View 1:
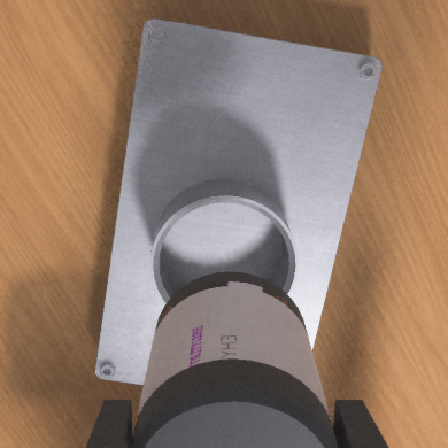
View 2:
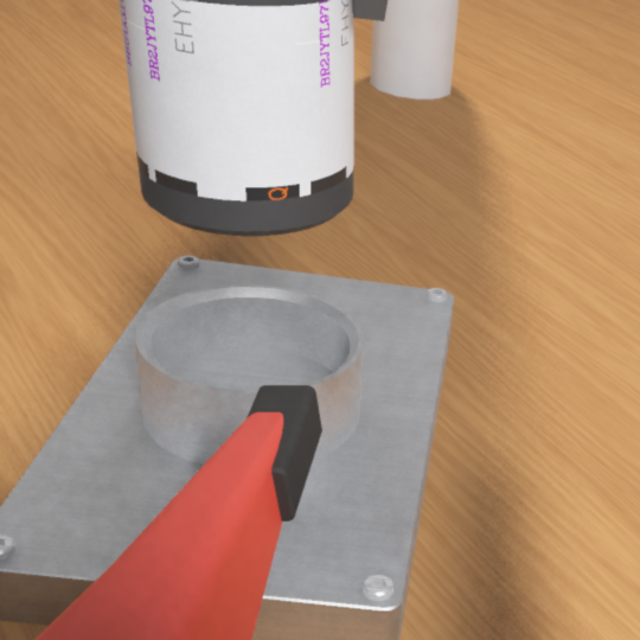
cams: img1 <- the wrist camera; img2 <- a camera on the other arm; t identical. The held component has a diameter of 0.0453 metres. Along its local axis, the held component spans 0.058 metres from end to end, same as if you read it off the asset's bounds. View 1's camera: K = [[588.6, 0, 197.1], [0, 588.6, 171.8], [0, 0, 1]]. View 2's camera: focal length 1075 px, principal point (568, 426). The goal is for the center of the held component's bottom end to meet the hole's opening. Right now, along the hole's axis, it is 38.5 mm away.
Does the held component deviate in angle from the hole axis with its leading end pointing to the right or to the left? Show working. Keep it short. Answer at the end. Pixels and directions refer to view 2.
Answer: Leading end at (250, 197)
30 mm back along its center line: (242, 61)
If it were straight, that would be at (249, 62)
The difference has a component of 6.3 px to the left
At about 5.02 px/mm, that's 6.3 / 5.02 = 1.3 mm
Its tail end leans asin(1.3 / 30) = 2° that way, so its leading end points to the right
Final answer: right
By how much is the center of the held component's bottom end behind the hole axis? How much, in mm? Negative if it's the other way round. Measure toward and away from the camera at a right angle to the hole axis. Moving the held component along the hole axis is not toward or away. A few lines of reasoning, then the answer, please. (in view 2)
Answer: View 2: leading end at (250, 197), hole at (252, 334)
View 1: leading end at (230, 338), hole at (224, 267)
Let g be the gap along the axis, d the offset away from view 2's camera, and s the offset to the right in view 2
s ≈ -0.2 mm
In view 2 it looks 30.6 mm out along the axis: 0.87 g + 0.49 d = 30.6
In view 1 it looks 21.2 mm out along the axis: 0.41 g - 0.91 d + 0.05 s = 21.2
Solving: g = 38.5 mm, d = -6.0 mm
Final answer: -6.0
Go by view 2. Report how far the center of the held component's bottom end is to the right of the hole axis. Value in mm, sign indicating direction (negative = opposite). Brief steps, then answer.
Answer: Leading end at (250, 197), hole at (252, 334)
Gap along the axis ≈ 38.5 mm
Pushed straight in, it lands at (251, 346)
Its miss has a component of 1.0 px to the left
Scale that way ≈ 4.25 px/mm
Offset = 1.0 / 4.25 = 0.2 mm
Final answer: -0.2
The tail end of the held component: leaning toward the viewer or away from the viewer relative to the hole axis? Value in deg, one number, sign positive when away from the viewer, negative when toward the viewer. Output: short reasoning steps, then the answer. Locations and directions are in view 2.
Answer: Leading end at (250, 197)
30 mm back along its center line: (242, 61)
If it were straight, that would be at (249, 62)
The difference has a component of 0.0 px away from the viewer
At about 1.4 px/mm, that's 0.0 / 1.4 = 0.0 mm
Its tail end leans asin(0.0 / 30) = 0° that way
Final answer: 0
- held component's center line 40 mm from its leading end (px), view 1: (232, 428)
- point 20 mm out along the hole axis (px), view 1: (227, 292)
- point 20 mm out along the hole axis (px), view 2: (252, 261)
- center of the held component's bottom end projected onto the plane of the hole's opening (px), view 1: (224, 282)
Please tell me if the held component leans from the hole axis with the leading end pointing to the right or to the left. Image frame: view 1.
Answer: right
